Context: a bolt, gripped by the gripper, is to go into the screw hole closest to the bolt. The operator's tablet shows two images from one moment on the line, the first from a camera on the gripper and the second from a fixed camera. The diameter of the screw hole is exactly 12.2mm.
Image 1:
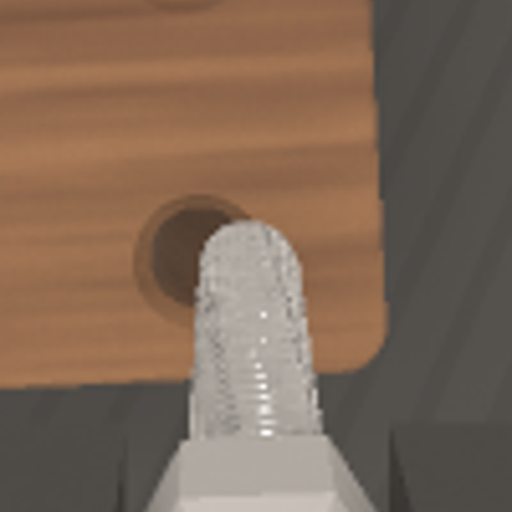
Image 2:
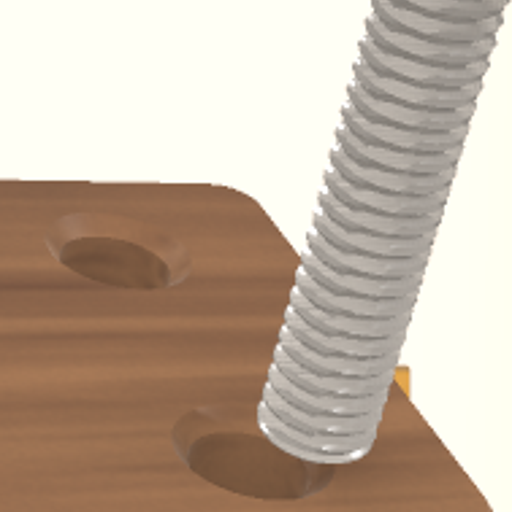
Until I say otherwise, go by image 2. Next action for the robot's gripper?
Move the bolt 5.1 mm left and 2.7 mm towards the camera. Then guide it straight in.
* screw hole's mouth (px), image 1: (200, 262)
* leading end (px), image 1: (248, 269)
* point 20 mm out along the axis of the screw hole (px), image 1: (199, 319)
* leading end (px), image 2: (314, 431)
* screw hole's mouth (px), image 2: (253, 451)
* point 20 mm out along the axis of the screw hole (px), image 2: (303, 274)
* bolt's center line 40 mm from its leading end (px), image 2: (420, 67)
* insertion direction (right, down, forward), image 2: [-0.26, 0.85, 0.47]
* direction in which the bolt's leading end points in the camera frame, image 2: [-0.25, 0.84, 0.49]
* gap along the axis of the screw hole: 2.4 mm
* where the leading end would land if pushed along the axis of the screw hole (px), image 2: (308, 451)
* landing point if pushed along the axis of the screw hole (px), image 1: (248, 263)
